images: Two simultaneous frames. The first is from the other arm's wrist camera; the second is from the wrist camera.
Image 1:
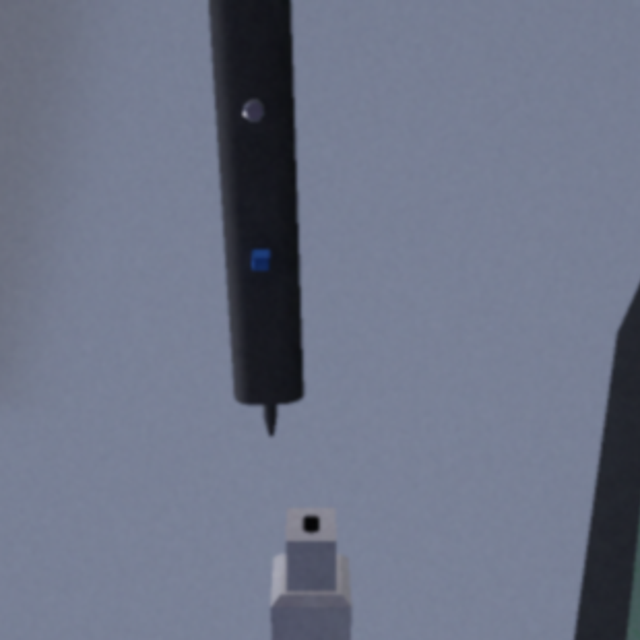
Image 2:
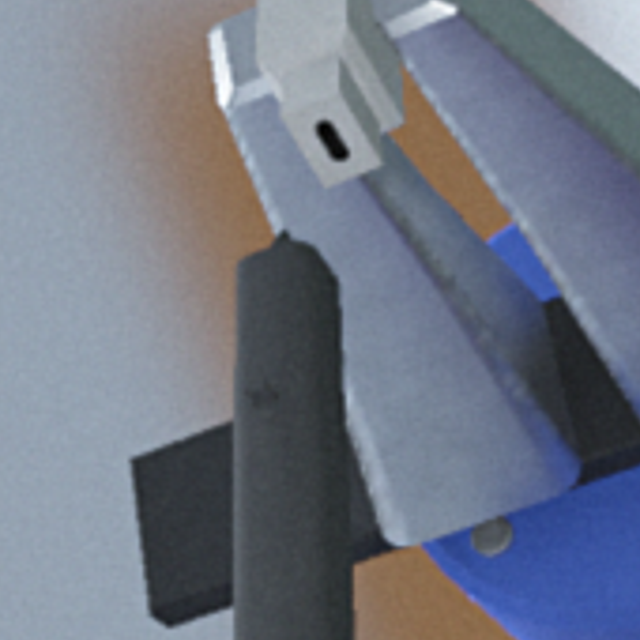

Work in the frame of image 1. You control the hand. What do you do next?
Tilt the grasped insert's back end 5° away from the viewer, pivoting on its leading end. Move the grasped insert 3.8 mm to the right. Then slide it straight in.
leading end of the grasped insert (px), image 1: x=271, y=432
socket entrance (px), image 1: x=311, y=523
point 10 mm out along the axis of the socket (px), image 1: x=311, y=430
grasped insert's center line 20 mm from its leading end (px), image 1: x=261, y=229
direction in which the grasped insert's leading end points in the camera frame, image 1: [0.03, 0.87, 0.48]
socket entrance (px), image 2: x=332, y=141
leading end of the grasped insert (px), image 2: x=287, y=236
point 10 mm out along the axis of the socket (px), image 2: x=333, y=219
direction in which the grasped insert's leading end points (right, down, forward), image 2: [-0.01, -0.75, 0.67]
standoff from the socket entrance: 9.8 mm
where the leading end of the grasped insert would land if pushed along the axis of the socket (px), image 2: x=287, y=159
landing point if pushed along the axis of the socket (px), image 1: x=272, y=523
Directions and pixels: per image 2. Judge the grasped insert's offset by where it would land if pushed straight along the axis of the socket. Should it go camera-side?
Yes.
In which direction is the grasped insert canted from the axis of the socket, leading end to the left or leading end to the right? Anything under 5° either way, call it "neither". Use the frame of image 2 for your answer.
neither
